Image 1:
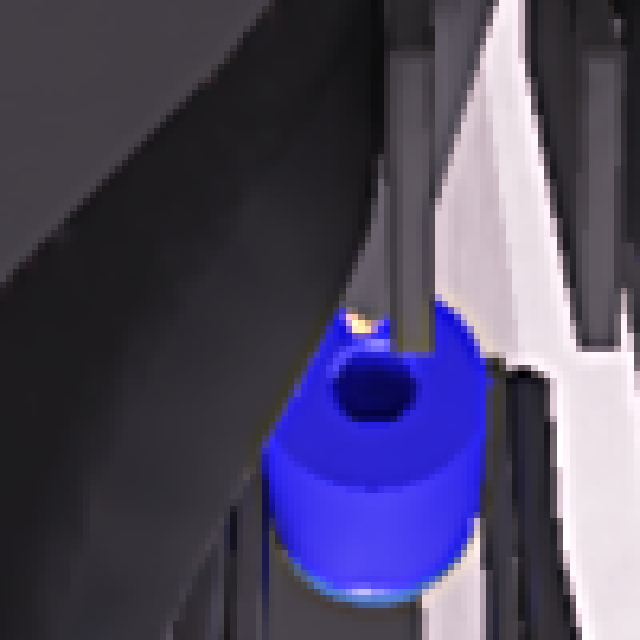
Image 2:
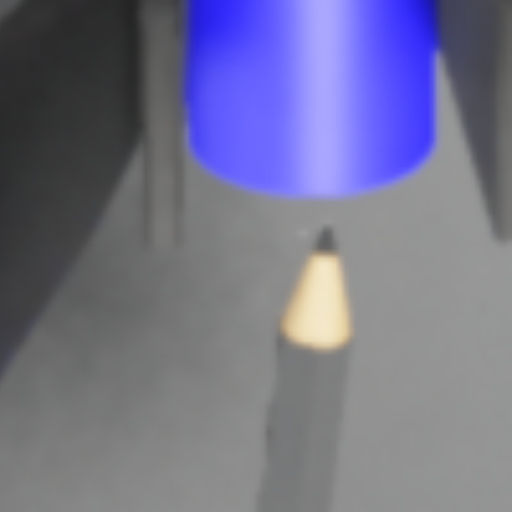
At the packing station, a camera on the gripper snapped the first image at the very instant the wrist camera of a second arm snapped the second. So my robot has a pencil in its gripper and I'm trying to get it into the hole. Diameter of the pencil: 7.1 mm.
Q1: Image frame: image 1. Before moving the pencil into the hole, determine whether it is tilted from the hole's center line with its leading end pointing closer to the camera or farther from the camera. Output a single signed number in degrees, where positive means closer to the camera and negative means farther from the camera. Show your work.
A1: Leading end at [359, 333]
50 mm back along its center line: [435, 52]
If it were straight, that would be at [355, 4]
The difference has a component of 44.2 px closer to the camera
At about 11.04 px/mm, that's 44.2 / 11.04 = 4.0 mm
Its rear end leans asin(4.0 / 50) = 5° that way, so its leading end points farther from the camera
=> -5

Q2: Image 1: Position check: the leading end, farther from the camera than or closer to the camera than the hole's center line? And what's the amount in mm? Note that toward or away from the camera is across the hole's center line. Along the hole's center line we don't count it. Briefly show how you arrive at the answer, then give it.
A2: Image 1: leading end at [359, 333], hole at [374, 382]
Image 2: leading end at [327, 228], hole at [311, 133]
Let g be the gap along the axis, d the offset away from image 1's camera, and s the offset to the right in image 1
s ≈ -1.4 mm
In image 1 it looks 4.3 mm out along the axis: 0.46 g + 0.89 d + 0.01 s = 4.3
In image 2 it looks 8.1 mm out along the axis: 0.89 g - 0.45 d + 0.02 s = 8.1
Solving: g = 9.2 mm, d = 0.1 mm
=> 0.1 mm farther

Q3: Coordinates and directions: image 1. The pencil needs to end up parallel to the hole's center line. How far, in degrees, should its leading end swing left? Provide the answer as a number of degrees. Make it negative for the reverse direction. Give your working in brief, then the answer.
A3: Leading end at [359, 333]
50 mm back along its center line: [435, 52]
If it were straight, that would be at [355, 4]
The difference has a component of 78.8 px right
At about 13.37 px/mm, that's 78.8 / 13.37 = 5.9 mm
Its rear end leans asin(5.9 / 50) = 7° that way, so its leading end points left
=> -7

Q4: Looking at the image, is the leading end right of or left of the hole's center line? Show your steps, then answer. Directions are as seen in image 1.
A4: Leading end at [359, 333], hole at [374, 382]
Gap along the axis ≈ 9.1 mm
Pushed straight in, it lands at [359, 381]
Its miss has a component of 14.8 px left
Scale that way ≈ 10.74 px/mm
Offset = 14.8 / 10.74 = 1.4 mm
=> Left
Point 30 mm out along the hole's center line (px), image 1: [374, 211]
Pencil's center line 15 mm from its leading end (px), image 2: [308, 386]
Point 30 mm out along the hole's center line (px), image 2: [312, 438]
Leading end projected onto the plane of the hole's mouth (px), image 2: [327, 132]

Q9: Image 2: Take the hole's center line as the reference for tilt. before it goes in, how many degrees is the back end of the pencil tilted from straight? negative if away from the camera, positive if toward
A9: +5°
